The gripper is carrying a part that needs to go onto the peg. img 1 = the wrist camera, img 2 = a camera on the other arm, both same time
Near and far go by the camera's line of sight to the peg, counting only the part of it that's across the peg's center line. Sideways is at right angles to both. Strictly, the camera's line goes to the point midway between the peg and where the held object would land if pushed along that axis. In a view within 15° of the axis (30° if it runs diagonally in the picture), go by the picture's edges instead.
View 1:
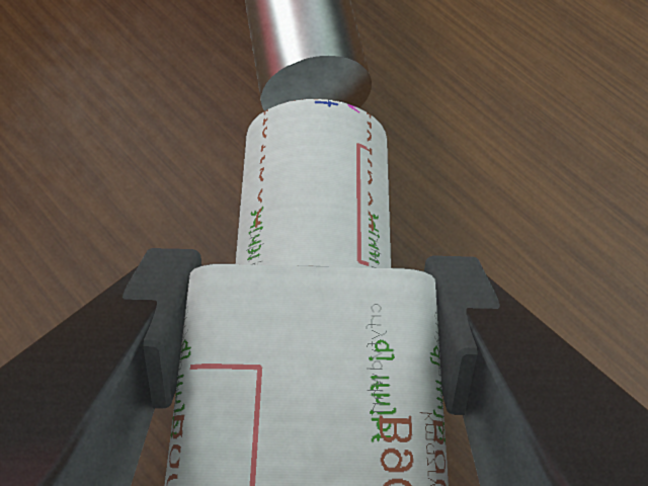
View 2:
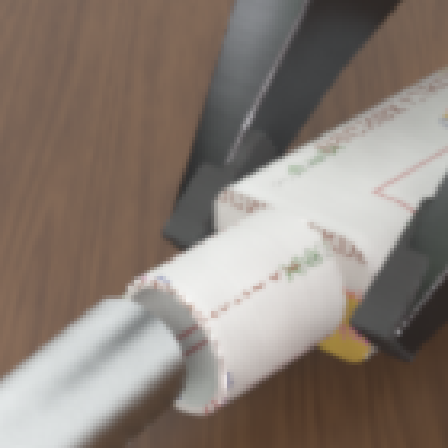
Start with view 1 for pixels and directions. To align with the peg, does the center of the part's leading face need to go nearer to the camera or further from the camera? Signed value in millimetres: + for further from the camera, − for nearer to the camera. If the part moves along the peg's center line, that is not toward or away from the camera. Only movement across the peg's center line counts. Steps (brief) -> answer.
View 1: leading end at (316, 141), peg at (316, 95)
View 2: leading end at (171, 348), peg at (135, 354)
Let g be the gap along the axis, d the offset away from view 1's camera, and s the offset to the right in view 1
s ≈ -1.5 mm
In view 1 it looks 7.0 mm out along the axis: 0.8 g + 0.6 d + 0.01 s = 7.0
In view 2 it looks 4.5 mm out along the axis: 0.78 g - 0.51 d - 0.37 s = 4.5
Solving: g = 6.8 mm, d = 2.6 mm
So: -2.6
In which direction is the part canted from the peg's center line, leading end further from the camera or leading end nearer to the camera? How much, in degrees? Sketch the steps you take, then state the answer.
If it were straight, the part would be seen about 58° from end-on
It's seen about 56° from end-on
Its tail end leans 58 - 56 = 2° nearer to the camera, so its leading end points further from the camera
So: further, 2°
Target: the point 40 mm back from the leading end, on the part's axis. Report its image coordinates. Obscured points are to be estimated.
(309, 404)
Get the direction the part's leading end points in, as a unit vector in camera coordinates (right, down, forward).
[0.02, -0.92, 0.39]
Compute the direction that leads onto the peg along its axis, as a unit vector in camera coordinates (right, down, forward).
[-0.17, -0.91, 0.37]
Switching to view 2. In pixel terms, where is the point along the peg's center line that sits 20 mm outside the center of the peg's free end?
(216, 286)
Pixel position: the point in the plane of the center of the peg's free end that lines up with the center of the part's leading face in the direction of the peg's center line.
(143, 372)
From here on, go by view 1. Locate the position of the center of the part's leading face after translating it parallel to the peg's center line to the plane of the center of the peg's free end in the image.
(309, 106)
